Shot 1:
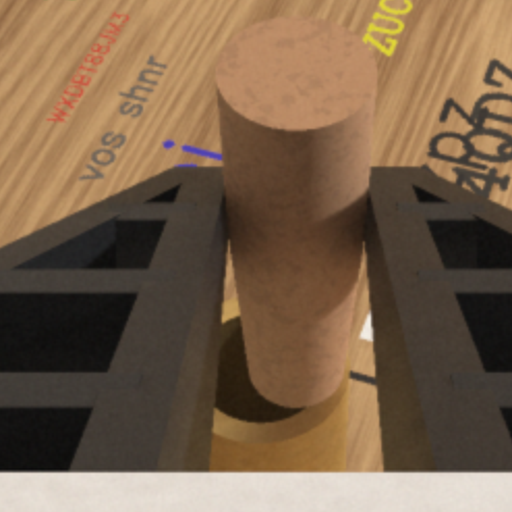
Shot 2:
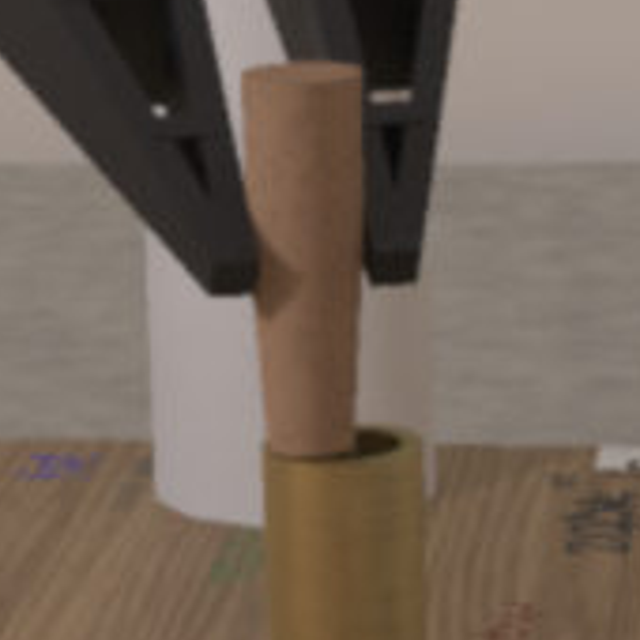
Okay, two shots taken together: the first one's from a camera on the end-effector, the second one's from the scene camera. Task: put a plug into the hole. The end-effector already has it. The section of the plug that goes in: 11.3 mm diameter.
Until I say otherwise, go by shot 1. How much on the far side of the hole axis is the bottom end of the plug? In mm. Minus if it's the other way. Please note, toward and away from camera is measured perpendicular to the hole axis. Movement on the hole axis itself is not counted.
-0.2
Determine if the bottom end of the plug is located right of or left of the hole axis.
Right
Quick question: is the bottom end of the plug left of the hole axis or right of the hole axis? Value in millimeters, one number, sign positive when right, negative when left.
+3.2
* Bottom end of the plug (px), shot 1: (296,366)
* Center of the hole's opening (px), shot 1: (261,365)
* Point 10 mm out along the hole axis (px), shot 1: (259,299)
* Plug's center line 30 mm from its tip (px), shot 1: (296,143)
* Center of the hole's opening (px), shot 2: (342,443)
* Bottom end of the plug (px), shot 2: (310,444)
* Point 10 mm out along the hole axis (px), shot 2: (340,347)
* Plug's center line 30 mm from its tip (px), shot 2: (303,150)
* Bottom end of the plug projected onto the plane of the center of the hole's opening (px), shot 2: (310,445)
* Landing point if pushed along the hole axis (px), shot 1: (296,367)
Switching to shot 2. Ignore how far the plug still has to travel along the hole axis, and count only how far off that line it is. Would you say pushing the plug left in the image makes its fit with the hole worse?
Yes
